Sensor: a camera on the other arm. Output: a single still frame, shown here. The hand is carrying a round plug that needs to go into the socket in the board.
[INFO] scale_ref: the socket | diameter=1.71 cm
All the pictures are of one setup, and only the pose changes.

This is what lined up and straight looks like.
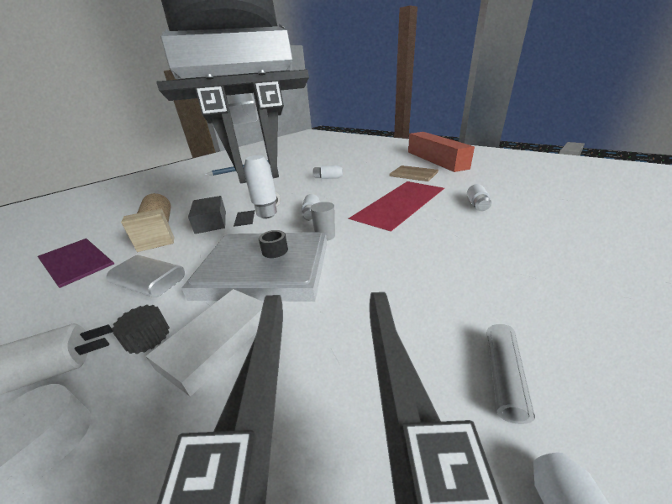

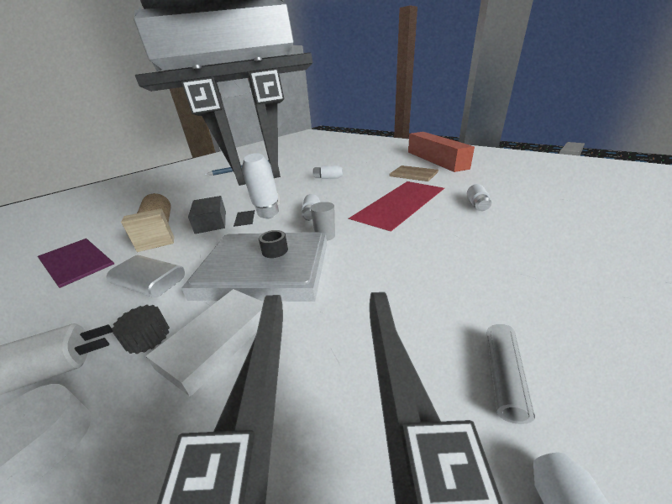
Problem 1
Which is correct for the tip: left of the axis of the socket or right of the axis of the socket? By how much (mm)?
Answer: 1 mm right

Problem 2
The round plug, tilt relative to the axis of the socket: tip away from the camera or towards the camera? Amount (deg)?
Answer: 11.3° away

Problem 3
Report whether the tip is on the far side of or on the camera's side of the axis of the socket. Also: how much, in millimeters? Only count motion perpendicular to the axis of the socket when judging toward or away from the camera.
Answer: 10 mm to the camera's side
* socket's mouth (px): (271, 236)

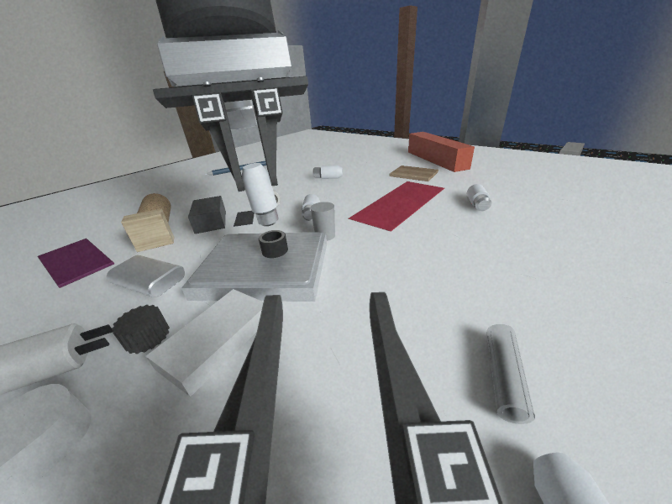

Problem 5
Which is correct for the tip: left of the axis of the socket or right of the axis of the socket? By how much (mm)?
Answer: 0 mm

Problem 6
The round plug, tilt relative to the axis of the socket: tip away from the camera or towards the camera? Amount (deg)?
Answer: 0.0°

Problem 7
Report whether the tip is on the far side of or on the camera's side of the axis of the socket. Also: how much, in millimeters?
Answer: 6 mm to the camera's side
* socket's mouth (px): (271, 236)

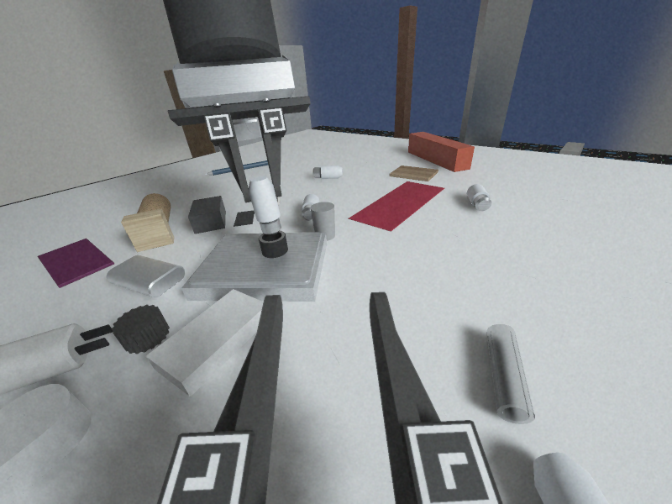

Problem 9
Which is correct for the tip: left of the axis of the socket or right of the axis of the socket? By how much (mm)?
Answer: 1 mm right

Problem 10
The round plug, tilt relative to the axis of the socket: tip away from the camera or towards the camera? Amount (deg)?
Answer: 1.4° towards

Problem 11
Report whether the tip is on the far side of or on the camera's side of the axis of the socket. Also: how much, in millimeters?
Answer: 3 mm to the far side
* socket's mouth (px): (271, 236)
